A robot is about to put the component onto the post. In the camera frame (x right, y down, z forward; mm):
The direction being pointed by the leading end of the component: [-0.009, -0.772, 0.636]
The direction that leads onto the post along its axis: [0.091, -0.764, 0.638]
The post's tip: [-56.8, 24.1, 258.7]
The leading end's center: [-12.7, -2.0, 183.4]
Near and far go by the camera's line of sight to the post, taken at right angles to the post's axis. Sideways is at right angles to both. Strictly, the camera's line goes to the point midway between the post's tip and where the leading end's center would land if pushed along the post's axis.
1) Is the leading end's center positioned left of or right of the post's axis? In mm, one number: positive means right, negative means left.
26
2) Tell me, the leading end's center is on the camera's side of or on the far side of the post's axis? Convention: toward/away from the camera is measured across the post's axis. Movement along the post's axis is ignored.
Camera's side
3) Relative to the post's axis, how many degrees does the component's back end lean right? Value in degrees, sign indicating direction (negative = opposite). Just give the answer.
6
